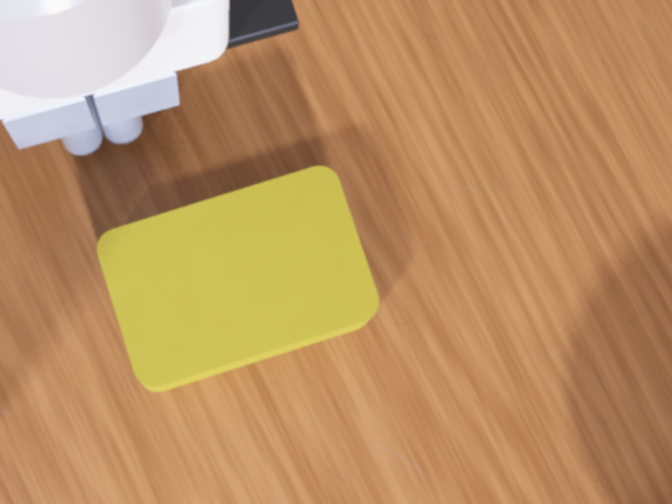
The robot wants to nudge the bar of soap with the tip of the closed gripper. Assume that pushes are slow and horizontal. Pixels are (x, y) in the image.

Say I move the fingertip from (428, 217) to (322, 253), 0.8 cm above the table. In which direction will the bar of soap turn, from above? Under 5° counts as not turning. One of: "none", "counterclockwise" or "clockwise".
none
